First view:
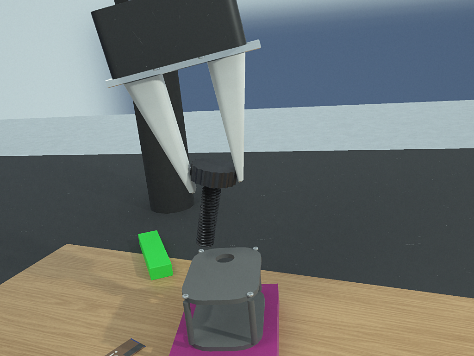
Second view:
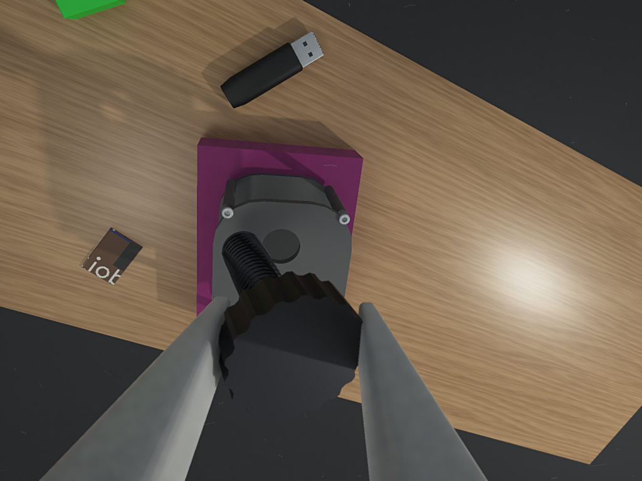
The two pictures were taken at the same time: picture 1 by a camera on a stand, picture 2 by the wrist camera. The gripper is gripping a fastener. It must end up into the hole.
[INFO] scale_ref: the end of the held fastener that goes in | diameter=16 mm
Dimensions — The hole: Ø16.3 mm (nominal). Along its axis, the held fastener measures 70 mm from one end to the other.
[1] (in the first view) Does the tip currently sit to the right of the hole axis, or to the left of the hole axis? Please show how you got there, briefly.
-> Tip at (204, 243), hole at (224, 258)
Gap along the axis ≈ 12.7 mm
Pushed straight in, it lands at (206, 256)
Its miss has a component of 18.1 px to the left
Scale that way ≈ 1.17 px/mm
Offset = 18.1 / 1.17 = 15.5 mm
Final answer: left
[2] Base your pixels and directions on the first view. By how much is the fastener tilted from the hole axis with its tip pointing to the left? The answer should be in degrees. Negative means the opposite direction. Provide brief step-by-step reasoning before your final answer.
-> Tip at (204, 243)
50 mm back along its center line: (211, 188)
If it were straight, that would be at (198, 188)
The difference has a component of 13.5 px to the right
At about 1.22 px/mm, that's 13.5 / 1.22 = 11.1 mm
Its tail end leans asin(11.1 / 50) = 13° that way, so its tip points to the left
Final answer: 13
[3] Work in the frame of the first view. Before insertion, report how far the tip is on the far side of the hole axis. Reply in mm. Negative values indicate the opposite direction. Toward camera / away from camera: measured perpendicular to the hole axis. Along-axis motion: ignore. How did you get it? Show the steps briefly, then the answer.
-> The first view: tip at (204, 243), hole at (224, 258)
The second view: tip at (241, 249), hole at (281, 246)
Let g be the gap along the axis, d the offset away from the first view's camera, and s the offset to the right in the first view
s ≈ -15.5 mm
In the first view it looks 14.3 mm out along the axis: 0.89 g + 0.45 d + 0.01 s = 14.3
In the second view it looks -1.4 mm out along the axis: 0.42 g - 0.91 d + 0.03 s = -1.4
Solving: g = 12.7 mm, d = 6.9 mm
Final answer: 6.9
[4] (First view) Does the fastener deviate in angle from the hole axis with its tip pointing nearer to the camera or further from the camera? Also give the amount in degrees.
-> further, 2°
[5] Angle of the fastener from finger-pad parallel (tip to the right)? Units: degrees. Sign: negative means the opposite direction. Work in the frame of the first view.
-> -22
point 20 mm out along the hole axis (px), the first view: (222, 236)
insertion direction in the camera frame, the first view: [0.09, 0.95, 0.31]
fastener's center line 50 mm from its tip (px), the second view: (277, 318)
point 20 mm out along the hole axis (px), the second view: (284, 268)
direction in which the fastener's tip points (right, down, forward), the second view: [-0.36, -0.39, 0.85]
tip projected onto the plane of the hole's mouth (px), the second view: (242, 236)
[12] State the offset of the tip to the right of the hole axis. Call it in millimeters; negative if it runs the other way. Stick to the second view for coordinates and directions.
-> -15.9
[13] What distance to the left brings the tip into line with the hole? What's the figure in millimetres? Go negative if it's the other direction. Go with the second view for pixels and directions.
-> -15.9
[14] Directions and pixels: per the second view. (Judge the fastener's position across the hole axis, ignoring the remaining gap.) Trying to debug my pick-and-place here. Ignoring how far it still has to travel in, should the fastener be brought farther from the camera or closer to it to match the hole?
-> Farther
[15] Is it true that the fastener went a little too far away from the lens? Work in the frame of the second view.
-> No
